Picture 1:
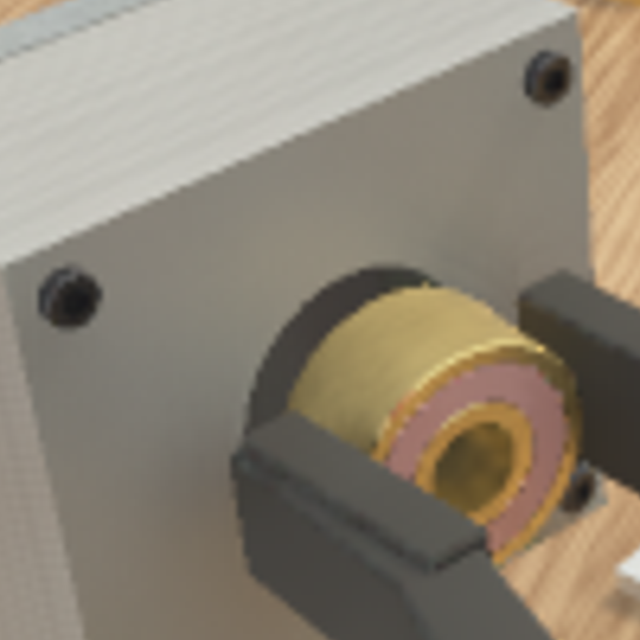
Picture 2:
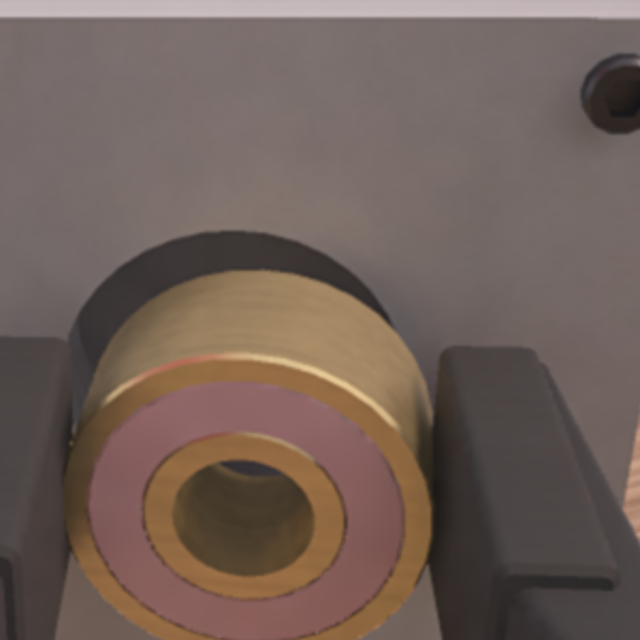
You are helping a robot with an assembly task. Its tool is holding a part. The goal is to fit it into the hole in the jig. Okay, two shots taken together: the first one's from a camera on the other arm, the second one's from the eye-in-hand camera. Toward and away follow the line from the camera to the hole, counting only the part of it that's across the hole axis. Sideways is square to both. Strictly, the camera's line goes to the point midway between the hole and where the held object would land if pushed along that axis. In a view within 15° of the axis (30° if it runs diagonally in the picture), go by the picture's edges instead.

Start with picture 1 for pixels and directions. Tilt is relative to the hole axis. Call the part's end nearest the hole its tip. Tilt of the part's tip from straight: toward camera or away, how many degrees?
Away, 2°

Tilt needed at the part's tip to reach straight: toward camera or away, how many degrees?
Toward, 2°

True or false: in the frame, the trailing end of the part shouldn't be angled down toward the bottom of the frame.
True

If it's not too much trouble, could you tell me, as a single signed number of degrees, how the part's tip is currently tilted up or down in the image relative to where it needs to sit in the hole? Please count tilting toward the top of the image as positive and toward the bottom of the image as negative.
+5°

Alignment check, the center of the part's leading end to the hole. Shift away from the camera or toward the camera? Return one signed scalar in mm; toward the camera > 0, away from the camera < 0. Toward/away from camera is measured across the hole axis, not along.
2.6

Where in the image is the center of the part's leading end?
(395, 410)

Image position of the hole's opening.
(358, 396)

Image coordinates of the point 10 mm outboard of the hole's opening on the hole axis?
(420, 433)

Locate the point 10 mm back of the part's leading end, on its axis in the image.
(452, 453)

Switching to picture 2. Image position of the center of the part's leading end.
(257, 423)

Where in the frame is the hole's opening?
(231, 388)

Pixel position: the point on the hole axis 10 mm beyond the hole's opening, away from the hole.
(229, 450)

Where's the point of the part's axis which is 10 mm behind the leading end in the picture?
(247, 491)

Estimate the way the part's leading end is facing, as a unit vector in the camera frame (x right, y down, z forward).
[0.17, -0.49, 0.85]

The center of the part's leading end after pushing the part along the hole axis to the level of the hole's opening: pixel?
(257, 404)

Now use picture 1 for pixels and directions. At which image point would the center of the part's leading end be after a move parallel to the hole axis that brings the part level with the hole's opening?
(376, 398)
